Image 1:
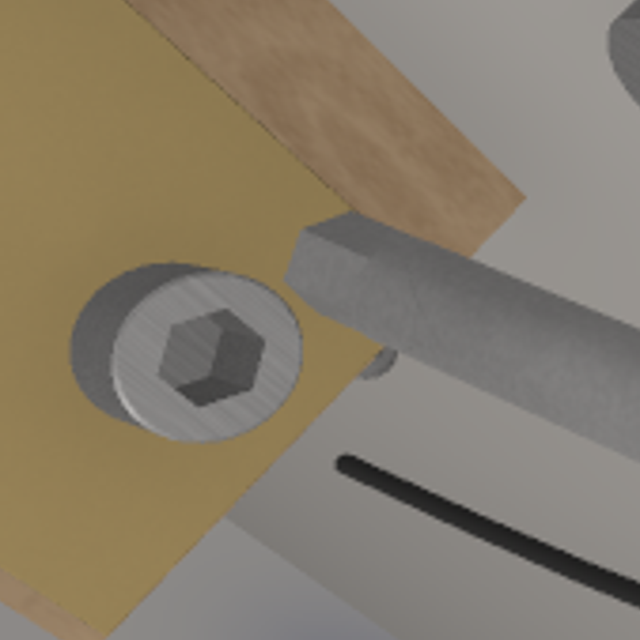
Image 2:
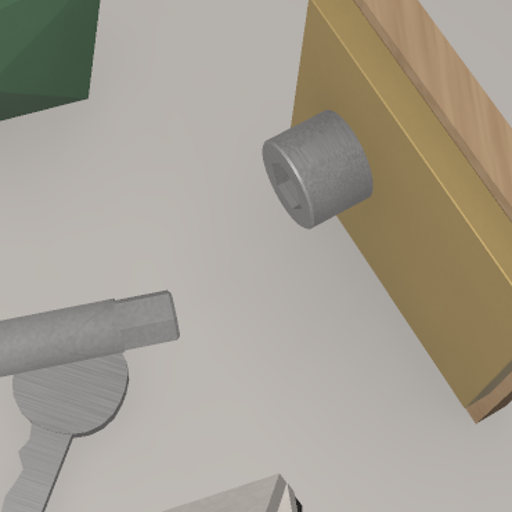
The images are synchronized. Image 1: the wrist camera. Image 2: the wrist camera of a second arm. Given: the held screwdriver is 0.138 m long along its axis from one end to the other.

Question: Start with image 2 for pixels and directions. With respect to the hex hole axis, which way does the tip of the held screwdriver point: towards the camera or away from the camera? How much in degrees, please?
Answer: towards, 6°
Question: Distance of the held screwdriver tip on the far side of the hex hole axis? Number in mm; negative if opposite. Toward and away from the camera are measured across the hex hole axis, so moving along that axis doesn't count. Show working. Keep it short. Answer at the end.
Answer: Image 2: tip at (175, 314), hex hole at (286, 186)
Image 1: tip at (330, 259), hex hole at (212, 357)
Let g be the gap along the axis, d the offset away from image 2's camera, and s the offset downward in image 2
s ≈ 10.8 mm
In image 2 it looks 27.8 mm out along the axis: 0.96 g + 0.28 d - 0.01 s = 27.8
In image 1 it looks -11.1 mm across the axis (down is positive): -0.74 d - 0.67 s = -11.1
Solving: g = 27.5 mm, d = 5.2 mm
Final answer: 5.2
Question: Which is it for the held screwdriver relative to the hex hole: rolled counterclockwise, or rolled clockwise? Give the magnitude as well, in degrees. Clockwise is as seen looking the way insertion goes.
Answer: counterclockwise, 2°
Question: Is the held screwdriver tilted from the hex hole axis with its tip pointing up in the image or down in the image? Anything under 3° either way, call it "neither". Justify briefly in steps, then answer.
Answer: Tip at (175, 314)
20 mm back along its center line: (63, 336)
If it were straight, that would be at (74, 368)
The difference has a component of 33.4 px up in the image
At about 5.74 px/mm, that's 33.4 / 5.74 = 5.8 mm
Its back end leans asin(5.8 / 20) = 17° that way, so its tip points down in the image
Final answer: down
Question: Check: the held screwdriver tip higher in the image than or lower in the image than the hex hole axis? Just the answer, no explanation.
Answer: lower
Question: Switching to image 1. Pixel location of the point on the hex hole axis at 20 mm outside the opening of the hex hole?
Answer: (295, 381)
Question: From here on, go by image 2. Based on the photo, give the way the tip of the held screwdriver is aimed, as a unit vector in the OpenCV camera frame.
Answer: [0.97, -0.20, 0.12]
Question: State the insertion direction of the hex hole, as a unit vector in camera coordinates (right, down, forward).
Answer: [0.86, -0.48, 0.20]
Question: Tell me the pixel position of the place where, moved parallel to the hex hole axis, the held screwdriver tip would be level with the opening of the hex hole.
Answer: (306, 243)
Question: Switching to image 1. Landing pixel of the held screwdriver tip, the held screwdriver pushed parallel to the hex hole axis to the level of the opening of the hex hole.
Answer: (212, 239)
